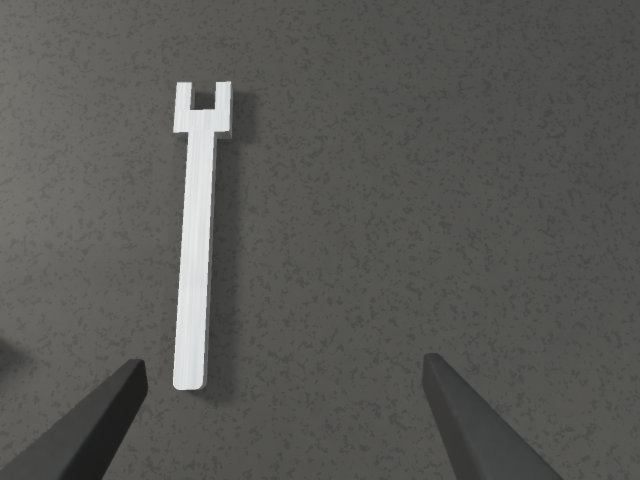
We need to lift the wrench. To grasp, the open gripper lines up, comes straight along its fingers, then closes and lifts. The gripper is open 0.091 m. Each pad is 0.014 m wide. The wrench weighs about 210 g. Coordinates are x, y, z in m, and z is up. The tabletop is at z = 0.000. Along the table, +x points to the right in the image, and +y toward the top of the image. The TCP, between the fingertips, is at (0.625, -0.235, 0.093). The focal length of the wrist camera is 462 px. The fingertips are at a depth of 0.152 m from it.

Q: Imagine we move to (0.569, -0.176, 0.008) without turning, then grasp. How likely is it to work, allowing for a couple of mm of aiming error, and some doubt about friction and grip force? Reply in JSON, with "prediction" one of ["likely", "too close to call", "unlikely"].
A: {"prediction": "likely"}

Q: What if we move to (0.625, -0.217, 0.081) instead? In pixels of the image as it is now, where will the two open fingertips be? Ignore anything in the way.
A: (163, 323) and (412, 319)

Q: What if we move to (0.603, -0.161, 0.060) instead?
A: (141, 204) and (346, 201)

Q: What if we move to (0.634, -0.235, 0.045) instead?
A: (207, 377) and (419, 372)

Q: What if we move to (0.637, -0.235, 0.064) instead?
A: (205, 376) and (438, 371)
